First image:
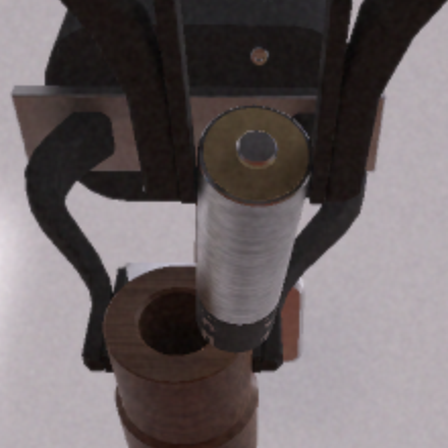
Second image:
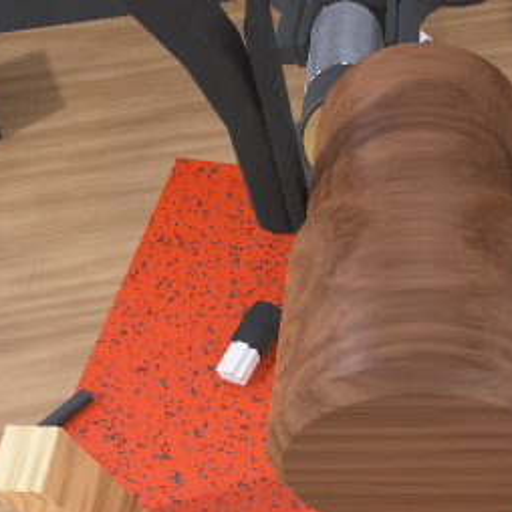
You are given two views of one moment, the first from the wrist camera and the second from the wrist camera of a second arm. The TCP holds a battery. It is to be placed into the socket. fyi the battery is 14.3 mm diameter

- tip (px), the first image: (235, 317)
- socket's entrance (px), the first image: (177, 320)
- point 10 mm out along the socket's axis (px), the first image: (173, 287)
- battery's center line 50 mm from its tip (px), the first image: (256, 152)
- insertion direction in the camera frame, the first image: [-0.01, 0.50, 0.86]
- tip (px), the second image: (346, 143)
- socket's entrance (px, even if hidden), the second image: (423, 146)
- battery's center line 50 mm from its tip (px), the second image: (347, 42)
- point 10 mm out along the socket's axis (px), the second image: (423, 102)
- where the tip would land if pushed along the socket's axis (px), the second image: (343, 181)
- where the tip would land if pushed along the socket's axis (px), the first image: (235, 344)

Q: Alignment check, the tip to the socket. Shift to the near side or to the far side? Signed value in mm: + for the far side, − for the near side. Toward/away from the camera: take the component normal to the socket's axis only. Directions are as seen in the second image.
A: -6.7

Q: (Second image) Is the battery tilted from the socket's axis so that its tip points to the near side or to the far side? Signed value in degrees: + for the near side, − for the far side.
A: 15

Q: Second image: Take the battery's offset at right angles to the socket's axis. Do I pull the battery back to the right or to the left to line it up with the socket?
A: right

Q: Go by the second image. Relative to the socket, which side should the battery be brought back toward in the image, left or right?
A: Right

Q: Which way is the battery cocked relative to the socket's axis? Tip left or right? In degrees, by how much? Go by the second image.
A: right, 3°

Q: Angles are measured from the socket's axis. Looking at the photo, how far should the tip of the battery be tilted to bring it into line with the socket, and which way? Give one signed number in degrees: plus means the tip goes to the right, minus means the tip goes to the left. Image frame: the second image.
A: -3°

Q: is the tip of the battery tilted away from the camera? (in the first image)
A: yes
